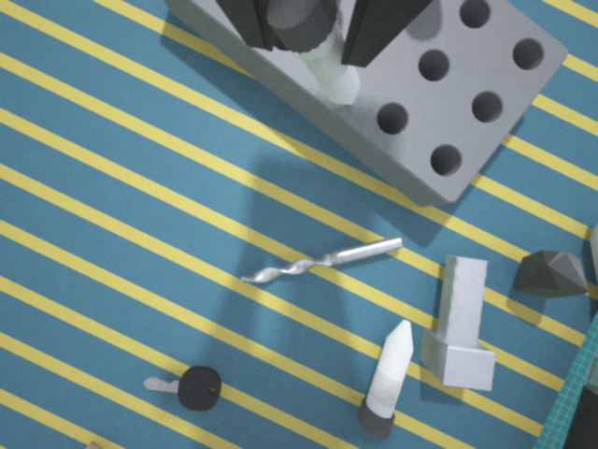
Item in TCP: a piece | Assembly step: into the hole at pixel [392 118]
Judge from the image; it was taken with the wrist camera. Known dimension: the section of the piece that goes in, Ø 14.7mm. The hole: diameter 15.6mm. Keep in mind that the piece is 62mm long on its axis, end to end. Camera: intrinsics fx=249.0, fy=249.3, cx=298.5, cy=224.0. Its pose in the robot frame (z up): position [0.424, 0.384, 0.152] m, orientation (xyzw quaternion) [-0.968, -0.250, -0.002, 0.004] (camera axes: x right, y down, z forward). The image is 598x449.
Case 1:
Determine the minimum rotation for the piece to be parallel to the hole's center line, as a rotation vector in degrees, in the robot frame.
[-12, 23, 0]

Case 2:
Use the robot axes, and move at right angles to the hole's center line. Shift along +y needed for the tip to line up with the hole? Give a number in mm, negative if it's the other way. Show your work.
Move right ≈ 21.5 mm, along [0.88, 0.48, 0.00]
Move down in the image ≈ 7.6 mm, along [0.48, -0.88, 0.00]
y: 21.5 × 0.48 + 7.6 × -0.88 = 3.6 mm
Final answer: 3.6

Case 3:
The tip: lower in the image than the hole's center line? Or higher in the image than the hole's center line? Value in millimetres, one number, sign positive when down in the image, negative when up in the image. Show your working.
Tip at (350, 100), hole at (392, 118)
Gap along the axis ≈ 2.5 mm
Pushed straight in, it lands at (349, 103)
Its miss has a component of 15.2 px up in the image
Scale that way ≈ 2.01 px/mm
Offset = 15.2 / 2.01 = 7.6 mm
Final answer: -7.6

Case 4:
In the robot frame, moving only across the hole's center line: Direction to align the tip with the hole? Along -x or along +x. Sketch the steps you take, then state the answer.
Move right ≈ 21.5 mm, along [0.88, 0.48, 0.00]
Move down in the image ≈ 7.6 mm, along [0.48, -0.88, 0.00]
x: 21.5 × 0.88 + 7.6 × 0.48 = 22.6 mm
Final answer: +x

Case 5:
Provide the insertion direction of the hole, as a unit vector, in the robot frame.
[0.00, 0.00, -1.00]

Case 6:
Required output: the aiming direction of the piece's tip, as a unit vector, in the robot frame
[0.39, 0.21, -0.90]
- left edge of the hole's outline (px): (377, 118)
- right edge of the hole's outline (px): (408, 118)
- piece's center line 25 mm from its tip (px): (334, 71)
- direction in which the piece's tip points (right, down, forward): [0.43, 0.01, 0.90]
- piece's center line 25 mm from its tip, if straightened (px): (364, 68)
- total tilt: 26°
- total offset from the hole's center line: 22.8 mm
